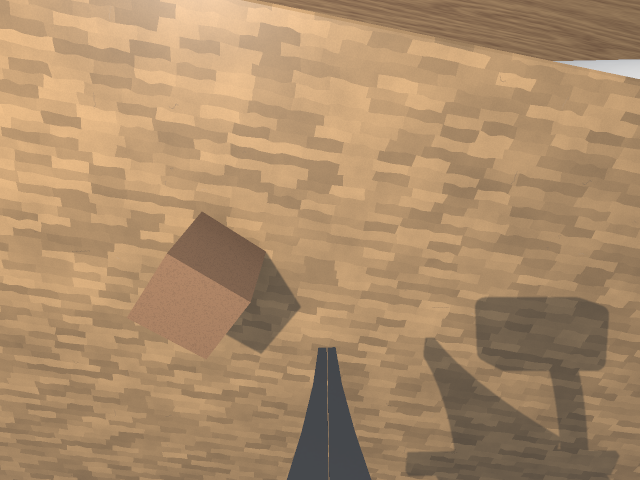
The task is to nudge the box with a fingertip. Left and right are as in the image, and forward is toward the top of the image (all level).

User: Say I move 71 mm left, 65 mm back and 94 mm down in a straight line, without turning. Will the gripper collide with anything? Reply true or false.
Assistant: false
